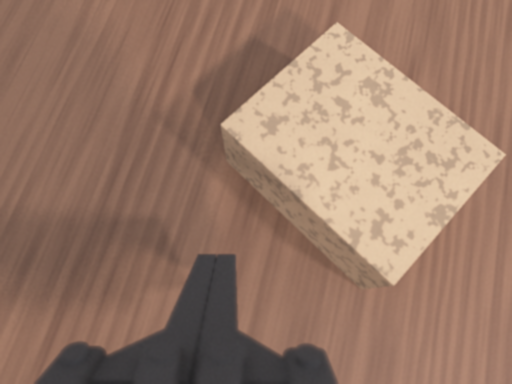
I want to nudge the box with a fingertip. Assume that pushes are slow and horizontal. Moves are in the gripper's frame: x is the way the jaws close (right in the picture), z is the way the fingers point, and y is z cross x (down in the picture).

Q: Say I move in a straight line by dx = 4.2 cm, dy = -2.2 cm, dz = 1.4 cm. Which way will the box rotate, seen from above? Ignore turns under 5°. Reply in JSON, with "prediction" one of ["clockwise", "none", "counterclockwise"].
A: {"prediction": "counterclockwise"}
